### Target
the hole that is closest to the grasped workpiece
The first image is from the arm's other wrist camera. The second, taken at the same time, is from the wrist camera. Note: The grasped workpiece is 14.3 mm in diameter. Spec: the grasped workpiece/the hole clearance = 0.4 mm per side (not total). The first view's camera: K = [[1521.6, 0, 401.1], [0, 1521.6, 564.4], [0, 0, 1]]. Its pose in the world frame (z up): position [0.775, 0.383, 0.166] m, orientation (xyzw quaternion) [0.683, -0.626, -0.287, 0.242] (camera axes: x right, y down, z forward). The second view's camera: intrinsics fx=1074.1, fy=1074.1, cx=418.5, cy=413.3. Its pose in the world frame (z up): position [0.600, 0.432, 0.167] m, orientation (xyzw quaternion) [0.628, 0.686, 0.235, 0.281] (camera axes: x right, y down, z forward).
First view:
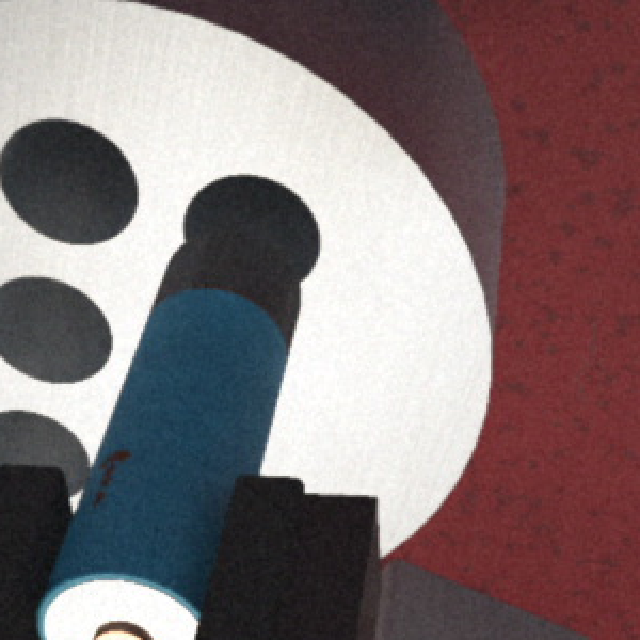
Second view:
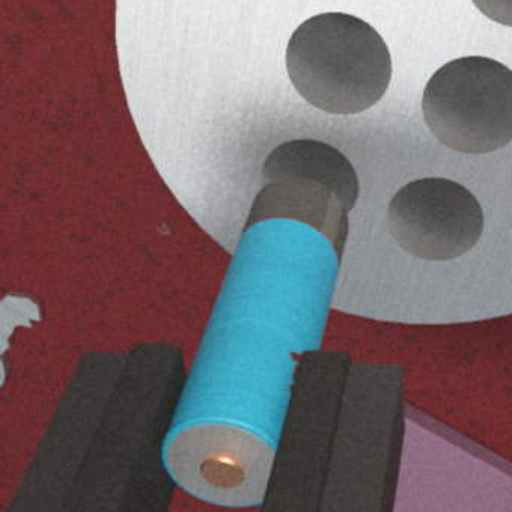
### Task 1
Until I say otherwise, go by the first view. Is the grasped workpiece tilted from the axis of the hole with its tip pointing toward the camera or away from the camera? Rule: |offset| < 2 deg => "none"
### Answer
none

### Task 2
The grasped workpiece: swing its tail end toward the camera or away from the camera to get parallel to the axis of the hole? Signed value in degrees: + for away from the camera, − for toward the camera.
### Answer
1

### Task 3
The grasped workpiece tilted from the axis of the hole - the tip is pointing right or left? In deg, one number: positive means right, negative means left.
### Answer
0

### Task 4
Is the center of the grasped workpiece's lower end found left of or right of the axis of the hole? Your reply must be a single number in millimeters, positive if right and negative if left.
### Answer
-0.2
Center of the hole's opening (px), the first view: [251, 236]
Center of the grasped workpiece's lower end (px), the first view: [233, 289]
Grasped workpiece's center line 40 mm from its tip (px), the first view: [152, 553]
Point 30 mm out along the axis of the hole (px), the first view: [200, 409]
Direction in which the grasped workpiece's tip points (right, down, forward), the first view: [0.09, -0.68, 0.72]
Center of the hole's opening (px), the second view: [309, 183]
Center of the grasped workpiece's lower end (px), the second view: [300, 218]
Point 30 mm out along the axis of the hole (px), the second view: [272, 302]
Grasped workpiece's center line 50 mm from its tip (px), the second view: [224, 466]
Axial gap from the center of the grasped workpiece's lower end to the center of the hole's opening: 9.9 mm
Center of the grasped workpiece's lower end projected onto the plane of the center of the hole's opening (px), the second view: [311, 183]
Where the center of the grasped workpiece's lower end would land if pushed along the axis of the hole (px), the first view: [249, 237]
